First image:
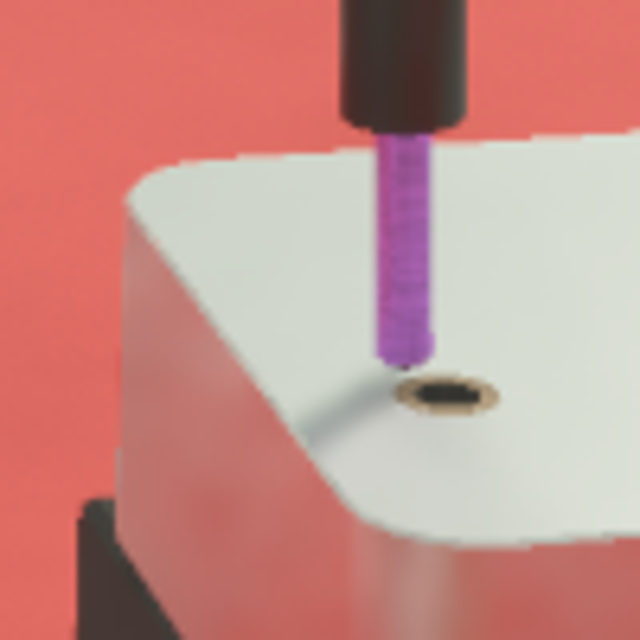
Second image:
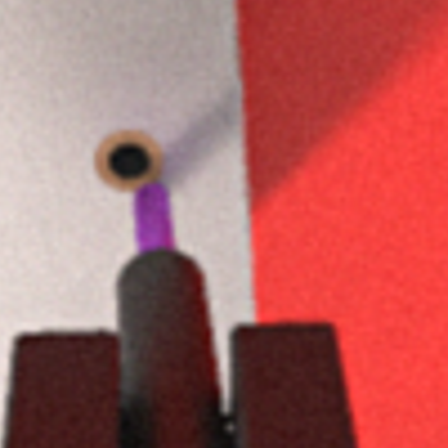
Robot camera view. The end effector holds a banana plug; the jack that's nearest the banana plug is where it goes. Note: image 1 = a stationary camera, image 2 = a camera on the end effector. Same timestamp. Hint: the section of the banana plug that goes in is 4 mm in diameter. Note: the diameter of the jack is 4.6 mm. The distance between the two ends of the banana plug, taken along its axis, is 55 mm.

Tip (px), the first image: (404, 361)
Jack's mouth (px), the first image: (447, 395)
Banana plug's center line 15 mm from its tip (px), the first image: (403, 154)
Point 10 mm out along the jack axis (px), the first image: (453, 256)
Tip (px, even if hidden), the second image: (151, 197)
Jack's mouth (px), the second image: (129, 161)
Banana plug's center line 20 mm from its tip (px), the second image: (162, 298)
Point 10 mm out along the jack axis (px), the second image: (128, 208)
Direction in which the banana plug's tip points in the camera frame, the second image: [-0.03, -0.52, 0.85]
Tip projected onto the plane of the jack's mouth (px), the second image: (150, 192)
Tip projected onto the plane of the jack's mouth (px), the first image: (403, 376)
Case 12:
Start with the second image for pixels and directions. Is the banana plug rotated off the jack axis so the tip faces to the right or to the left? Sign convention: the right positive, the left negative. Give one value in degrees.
-2
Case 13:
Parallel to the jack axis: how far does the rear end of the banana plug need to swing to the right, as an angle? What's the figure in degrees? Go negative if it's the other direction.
-2
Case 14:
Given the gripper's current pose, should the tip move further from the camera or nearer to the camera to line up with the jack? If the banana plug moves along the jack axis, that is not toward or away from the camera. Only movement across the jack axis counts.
Nearer
